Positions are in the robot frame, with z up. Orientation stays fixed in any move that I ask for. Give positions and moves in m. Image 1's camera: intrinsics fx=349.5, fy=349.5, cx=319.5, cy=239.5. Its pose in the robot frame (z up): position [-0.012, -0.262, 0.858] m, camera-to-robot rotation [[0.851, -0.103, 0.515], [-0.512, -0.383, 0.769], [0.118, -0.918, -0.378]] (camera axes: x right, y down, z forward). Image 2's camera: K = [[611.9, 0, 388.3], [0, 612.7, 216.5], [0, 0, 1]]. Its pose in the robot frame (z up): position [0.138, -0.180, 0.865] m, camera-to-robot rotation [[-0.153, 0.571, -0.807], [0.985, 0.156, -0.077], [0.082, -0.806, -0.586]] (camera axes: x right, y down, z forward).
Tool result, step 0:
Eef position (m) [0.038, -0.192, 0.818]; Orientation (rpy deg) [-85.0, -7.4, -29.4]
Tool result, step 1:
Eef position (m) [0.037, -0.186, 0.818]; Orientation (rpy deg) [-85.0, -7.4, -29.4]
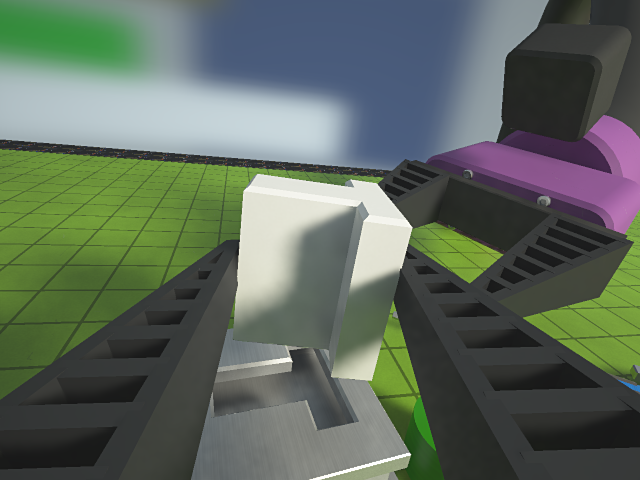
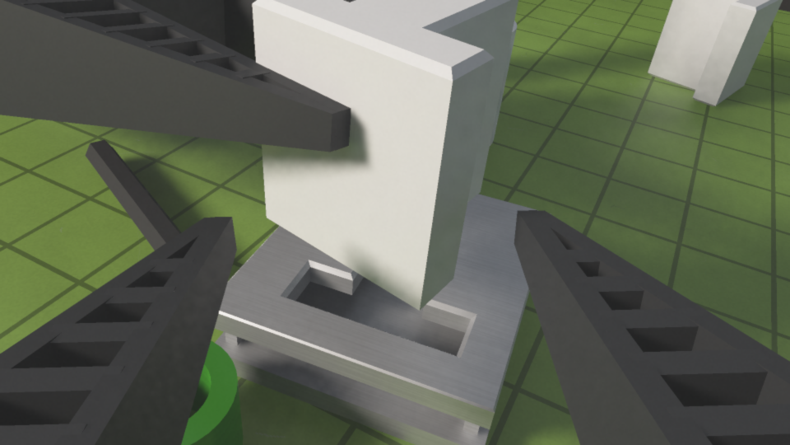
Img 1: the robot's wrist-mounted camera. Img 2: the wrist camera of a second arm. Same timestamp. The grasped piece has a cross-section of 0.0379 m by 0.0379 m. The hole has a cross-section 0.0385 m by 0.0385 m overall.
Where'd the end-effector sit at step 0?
[0.038, -0.192, 0.818]
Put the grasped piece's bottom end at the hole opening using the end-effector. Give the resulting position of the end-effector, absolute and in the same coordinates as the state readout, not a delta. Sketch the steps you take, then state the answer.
Now at [0.037, -0.186, 0.818]
Move by [-0.006, 0.001, -0.018]
x: 0.037 - 0.006 = 0.031
y: -0.186 + 0.001 = -0.185
z: 0.818 - 0.018 = 0.800
Final answer: [0.031, -0.185, 0.800]
